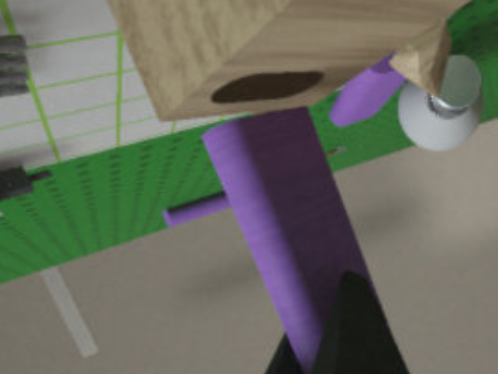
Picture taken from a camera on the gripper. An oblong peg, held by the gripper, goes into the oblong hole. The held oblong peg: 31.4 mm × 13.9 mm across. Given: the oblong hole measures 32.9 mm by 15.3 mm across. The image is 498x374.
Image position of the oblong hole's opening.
[271, 87]

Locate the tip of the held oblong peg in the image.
[257, 121]

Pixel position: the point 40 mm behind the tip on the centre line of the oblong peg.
[317, 271]

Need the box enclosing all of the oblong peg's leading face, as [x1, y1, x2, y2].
[202, 105, 307, 137]

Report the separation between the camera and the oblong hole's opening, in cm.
13.4 cm

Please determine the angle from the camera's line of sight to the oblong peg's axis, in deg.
81°

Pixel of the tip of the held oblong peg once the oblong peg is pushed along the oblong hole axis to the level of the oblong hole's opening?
[248, 98]

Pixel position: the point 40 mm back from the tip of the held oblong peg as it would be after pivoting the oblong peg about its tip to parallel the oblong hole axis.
[318, 272]

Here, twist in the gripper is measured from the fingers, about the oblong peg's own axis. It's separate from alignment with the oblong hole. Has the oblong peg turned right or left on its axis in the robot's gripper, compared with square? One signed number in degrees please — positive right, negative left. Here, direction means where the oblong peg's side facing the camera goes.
-3

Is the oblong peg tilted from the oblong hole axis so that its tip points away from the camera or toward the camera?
toward

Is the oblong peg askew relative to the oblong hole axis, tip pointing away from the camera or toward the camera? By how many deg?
toward, 4°

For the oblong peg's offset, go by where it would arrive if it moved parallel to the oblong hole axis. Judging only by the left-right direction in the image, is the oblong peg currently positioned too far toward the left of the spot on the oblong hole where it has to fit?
Yes

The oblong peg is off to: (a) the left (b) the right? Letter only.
a

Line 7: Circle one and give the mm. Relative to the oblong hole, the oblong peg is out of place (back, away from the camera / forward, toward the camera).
Back, away from the camera, 2 mm

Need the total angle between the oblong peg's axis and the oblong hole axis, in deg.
4°
